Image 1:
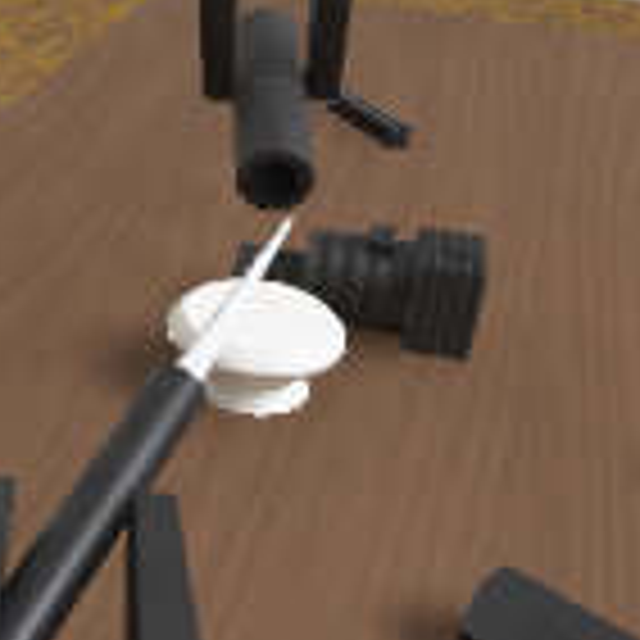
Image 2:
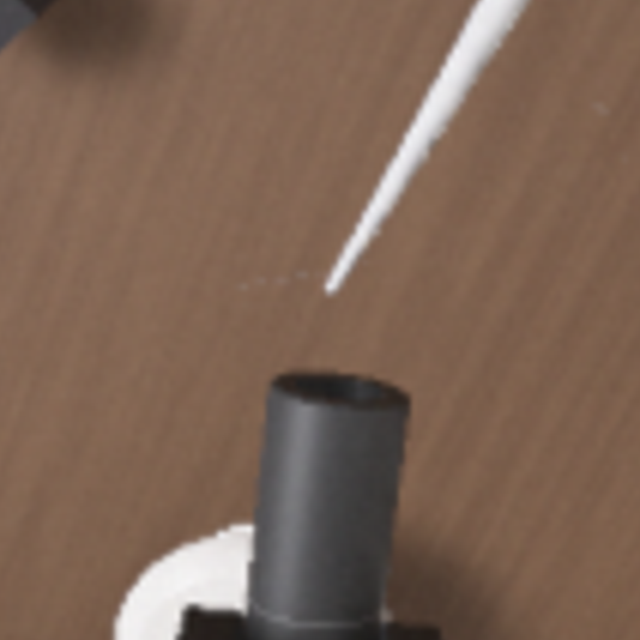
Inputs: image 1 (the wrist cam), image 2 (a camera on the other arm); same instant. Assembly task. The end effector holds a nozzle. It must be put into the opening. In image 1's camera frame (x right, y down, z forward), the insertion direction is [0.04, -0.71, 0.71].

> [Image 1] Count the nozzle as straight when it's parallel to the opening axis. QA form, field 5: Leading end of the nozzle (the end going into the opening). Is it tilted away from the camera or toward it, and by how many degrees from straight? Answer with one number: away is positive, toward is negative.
6°
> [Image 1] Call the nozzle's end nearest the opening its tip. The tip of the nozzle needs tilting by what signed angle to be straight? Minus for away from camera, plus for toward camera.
+6°
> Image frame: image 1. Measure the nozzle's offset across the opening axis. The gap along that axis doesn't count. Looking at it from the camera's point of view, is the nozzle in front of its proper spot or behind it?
behind
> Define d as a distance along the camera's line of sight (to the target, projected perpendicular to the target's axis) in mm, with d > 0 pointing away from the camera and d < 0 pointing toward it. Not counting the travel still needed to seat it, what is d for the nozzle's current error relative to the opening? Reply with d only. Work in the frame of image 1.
2.1
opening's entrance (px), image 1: x=275, y=181
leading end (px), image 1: x=289, y=220
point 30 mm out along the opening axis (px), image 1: x=284, y=283
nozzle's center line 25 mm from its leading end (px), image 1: x=238, y=296
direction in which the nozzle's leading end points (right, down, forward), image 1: [0.44, -0.61, 0.66]
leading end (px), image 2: x=330, y=290
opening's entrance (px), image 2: x=340, y=388
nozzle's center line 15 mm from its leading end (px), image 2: x=405, y=165
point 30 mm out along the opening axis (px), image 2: x=375, y=98
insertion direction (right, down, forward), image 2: [-0.11, 0.95, 0.28]
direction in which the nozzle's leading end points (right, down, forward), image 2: [-0.50, 0.82, 0.29]
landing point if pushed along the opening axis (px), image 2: x=319, y=382
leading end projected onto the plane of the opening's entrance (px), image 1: x=286, y=189
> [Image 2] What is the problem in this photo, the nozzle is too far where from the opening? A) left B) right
A
